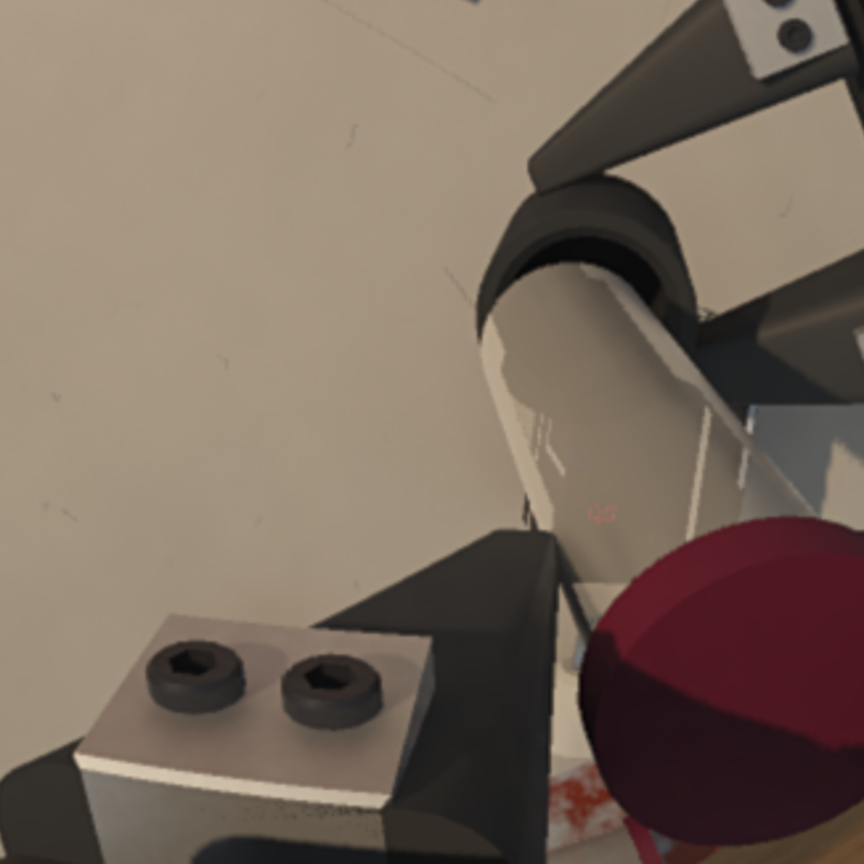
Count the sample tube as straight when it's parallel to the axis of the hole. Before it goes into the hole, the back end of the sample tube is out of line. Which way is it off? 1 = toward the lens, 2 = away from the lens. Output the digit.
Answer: 2

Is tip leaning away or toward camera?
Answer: toward

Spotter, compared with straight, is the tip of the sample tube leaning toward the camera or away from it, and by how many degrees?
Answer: Toward the camera, 3°

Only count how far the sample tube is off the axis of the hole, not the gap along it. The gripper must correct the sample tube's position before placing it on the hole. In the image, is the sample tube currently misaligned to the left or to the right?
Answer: To the left

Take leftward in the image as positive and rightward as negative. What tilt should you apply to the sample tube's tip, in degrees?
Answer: -13°

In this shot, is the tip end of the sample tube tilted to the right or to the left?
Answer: It's tilted to the left.
